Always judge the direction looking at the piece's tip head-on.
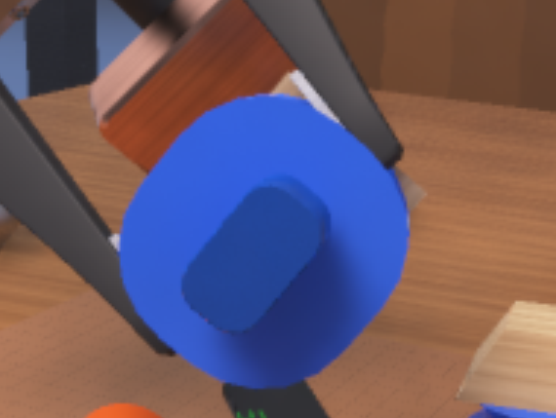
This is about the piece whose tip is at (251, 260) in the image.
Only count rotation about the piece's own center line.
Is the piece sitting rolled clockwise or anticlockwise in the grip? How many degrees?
anticlockwise, 9 degrees
